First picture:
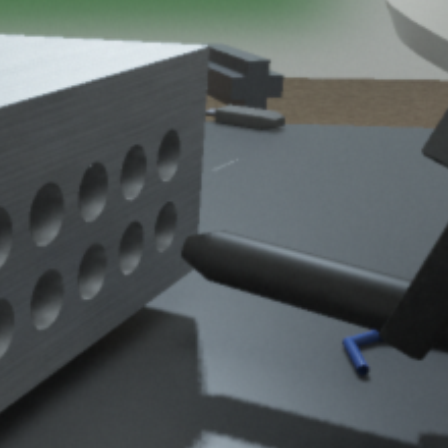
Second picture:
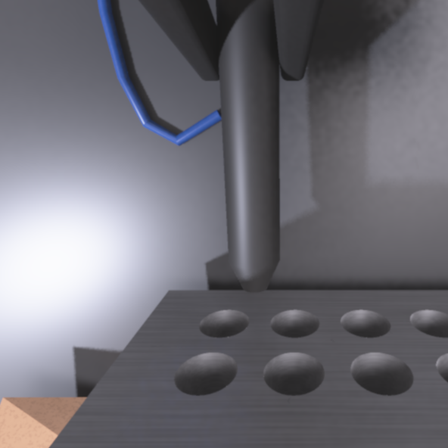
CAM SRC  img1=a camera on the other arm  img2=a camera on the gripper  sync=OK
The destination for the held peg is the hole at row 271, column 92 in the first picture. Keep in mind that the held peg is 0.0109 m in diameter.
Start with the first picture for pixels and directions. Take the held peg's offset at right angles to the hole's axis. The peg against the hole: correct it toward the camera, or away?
toward the camera
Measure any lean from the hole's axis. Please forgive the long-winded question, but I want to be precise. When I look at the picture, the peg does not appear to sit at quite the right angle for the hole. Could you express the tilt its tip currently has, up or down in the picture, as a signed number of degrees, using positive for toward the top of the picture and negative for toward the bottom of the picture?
+5°
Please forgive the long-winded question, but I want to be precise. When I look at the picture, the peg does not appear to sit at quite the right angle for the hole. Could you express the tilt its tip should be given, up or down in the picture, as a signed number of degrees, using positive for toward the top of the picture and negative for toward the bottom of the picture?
-5°
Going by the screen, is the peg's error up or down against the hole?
The error is up on the screen.
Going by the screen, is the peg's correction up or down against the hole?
The correction is down on the screen.
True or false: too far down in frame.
False
